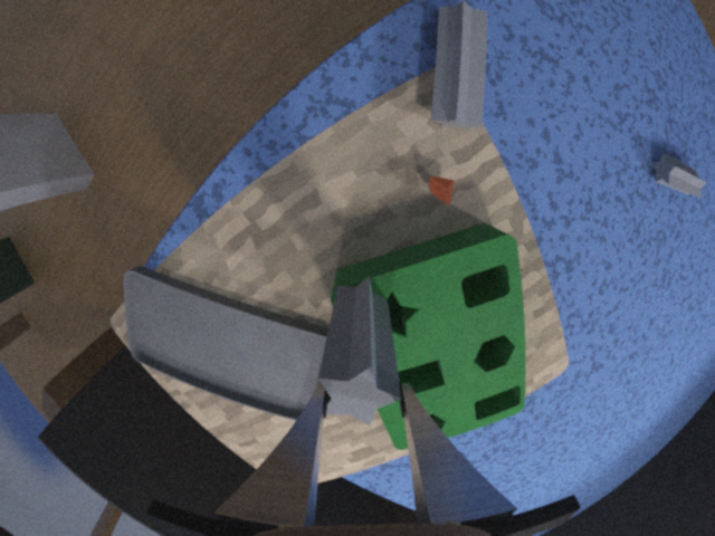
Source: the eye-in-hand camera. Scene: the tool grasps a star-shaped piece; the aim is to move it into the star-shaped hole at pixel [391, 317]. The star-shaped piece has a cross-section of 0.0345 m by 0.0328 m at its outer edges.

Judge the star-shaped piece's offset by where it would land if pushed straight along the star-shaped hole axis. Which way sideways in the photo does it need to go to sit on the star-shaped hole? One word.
right
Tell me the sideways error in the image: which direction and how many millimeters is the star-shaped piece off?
Left, 19.4 mm
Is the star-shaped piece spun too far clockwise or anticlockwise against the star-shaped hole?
clockwise
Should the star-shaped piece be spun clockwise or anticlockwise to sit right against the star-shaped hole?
anticlockwise
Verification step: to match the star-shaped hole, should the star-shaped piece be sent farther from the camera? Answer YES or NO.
YES
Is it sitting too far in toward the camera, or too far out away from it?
Too far in toward the camera
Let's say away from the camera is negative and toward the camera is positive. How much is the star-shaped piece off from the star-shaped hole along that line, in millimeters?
+16.7 mm
